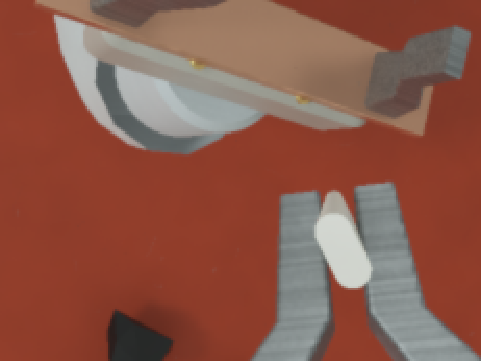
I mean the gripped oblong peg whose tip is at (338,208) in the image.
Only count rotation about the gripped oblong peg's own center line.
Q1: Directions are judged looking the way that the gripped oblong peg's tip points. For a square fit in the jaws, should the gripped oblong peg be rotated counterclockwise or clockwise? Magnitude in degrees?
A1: Clockwise, 21 deg

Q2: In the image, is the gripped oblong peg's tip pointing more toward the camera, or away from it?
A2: Away

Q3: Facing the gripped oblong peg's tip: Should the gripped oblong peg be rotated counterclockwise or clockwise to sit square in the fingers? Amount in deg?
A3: Counterclockwise, 21 deg

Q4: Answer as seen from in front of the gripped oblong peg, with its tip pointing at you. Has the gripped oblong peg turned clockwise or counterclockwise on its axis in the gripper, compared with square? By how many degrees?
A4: Clockwise, 21 deg
